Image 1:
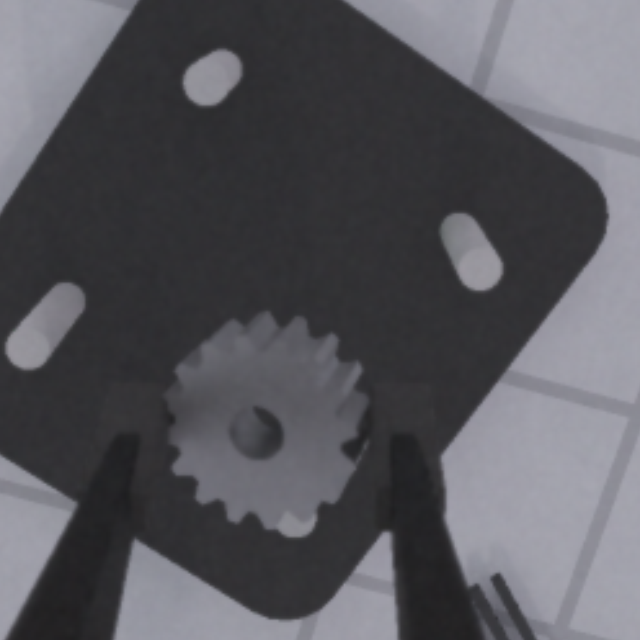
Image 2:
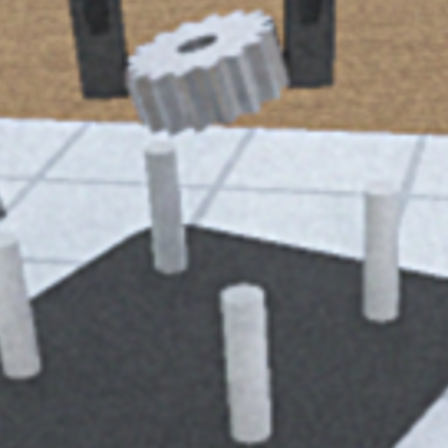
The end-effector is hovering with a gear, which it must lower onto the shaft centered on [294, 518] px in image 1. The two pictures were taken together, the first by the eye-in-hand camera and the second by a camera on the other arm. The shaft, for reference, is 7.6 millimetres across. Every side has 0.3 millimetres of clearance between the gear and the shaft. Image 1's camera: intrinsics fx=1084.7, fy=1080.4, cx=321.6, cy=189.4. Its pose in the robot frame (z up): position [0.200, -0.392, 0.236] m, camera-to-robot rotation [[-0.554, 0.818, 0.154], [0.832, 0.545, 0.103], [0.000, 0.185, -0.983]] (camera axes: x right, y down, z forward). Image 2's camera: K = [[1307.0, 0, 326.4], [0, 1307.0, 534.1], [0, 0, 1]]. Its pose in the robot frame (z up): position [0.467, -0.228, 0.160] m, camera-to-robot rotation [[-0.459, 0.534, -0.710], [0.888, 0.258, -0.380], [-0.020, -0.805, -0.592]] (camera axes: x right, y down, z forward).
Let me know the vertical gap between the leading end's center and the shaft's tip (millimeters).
25 mm
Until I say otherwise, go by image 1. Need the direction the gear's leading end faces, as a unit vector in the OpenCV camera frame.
[0.25, -0.20, 0.95]
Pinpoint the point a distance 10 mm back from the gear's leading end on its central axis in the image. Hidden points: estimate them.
(258, 431)
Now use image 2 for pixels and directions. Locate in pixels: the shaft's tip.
(242, 294)
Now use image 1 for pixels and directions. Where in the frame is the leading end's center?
(277, 404)
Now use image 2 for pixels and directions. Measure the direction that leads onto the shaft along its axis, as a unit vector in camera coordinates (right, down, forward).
[0.02, 0.81, 0.59]
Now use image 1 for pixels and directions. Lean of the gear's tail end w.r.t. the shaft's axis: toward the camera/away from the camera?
away
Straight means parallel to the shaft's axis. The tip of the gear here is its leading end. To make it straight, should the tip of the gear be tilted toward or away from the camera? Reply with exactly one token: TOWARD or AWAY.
AWAY
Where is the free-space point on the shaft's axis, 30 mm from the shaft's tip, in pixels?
(290, 612)
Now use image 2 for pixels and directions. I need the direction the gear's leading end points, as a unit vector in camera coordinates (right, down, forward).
[0.26, 0.75, 0.61]
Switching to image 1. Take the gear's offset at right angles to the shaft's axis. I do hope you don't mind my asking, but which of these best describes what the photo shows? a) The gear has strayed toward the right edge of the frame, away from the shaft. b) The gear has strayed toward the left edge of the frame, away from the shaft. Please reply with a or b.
b
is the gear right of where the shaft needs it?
no
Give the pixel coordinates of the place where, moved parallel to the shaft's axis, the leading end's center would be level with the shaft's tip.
(283, 349)
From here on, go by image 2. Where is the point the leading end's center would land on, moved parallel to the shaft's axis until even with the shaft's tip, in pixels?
(224, 225)
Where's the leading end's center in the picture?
(215, 99)
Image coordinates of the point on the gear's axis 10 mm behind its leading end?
(198, 48)
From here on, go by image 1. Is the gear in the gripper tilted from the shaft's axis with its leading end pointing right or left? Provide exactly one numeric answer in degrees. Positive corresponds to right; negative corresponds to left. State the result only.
+14.1
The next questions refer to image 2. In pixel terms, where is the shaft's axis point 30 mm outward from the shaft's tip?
(232, 131)
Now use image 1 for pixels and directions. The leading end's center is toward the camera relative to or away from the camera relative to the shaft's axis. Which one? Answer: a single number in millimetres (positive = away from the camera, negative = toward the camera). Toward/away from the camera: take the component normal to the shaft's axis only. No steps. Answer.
-32
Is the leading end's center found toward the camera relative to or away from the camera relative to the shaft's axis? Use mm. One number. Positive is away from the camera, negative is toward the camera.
-32
